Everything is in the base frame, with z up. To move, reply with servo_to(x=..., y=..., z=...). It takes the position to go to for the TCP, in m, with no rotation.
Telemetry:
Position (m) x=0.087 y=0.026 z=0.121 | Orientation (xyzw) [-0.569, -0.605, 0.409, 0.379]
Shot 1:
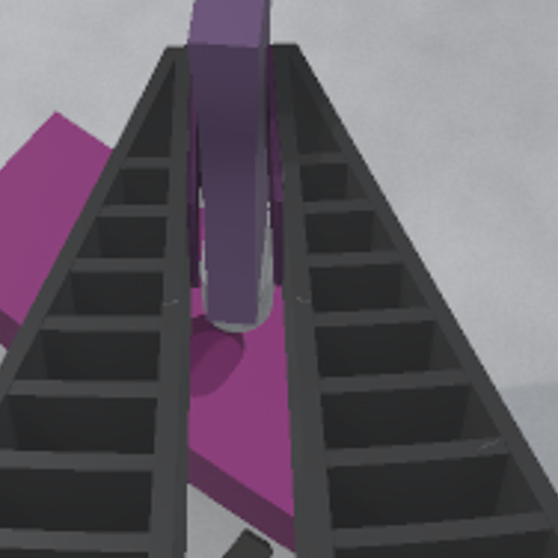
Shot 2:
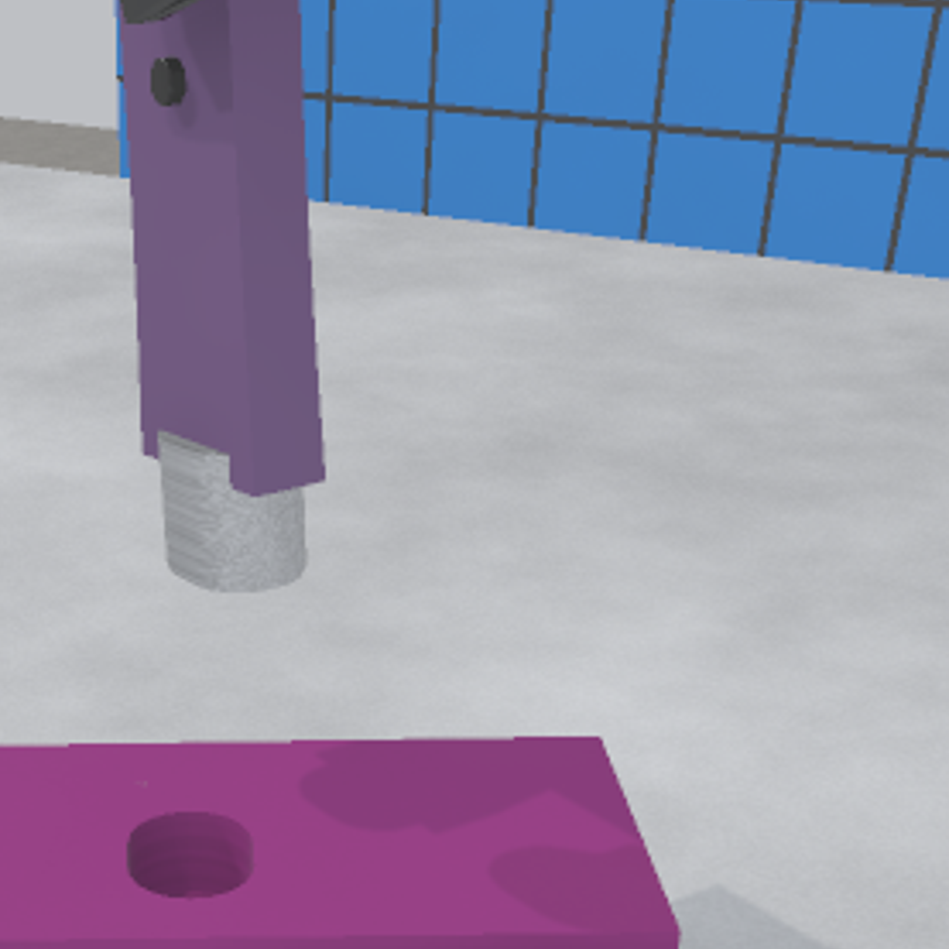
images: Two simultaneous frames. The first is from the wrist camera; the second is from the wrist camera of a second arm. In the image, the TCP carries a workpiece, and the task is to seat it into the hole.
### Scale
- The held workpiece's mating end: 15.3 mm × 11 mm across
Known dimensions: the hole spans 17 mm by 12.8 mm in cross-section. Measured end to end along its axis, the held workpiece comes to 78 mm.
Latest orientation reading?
[-0.569, -0.605, 0.409, 0.379]

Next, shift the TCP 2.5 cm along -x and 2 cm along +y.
servo_to(x=0.062, y=0.046, z=0.121)

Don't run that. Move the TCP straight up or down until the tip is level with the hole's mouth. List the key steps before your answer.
Now at x=0.087 y=0.026 z=0.121
Move by x=0.000 y=0.000 z=-0.028
x: 0.087 + 0.000 = 0.087
y: 0.026 + 0.000 = 0.026
z: 0.121 - 0.028 = 0.093
=> servo_to(x=0.087, y=0.026, z=0.093)
